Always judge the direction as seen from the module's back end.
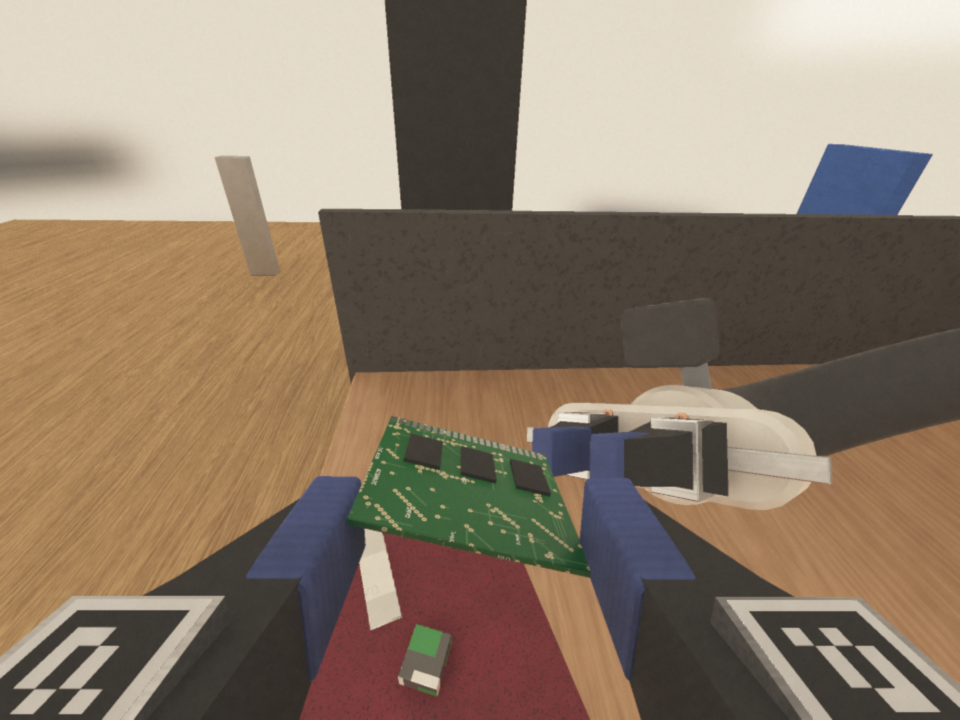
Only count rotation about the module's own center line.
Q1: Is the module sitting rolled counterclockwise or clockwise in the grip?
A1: Clockwise
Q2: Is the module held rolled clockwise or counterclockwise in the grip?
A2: Clockwise
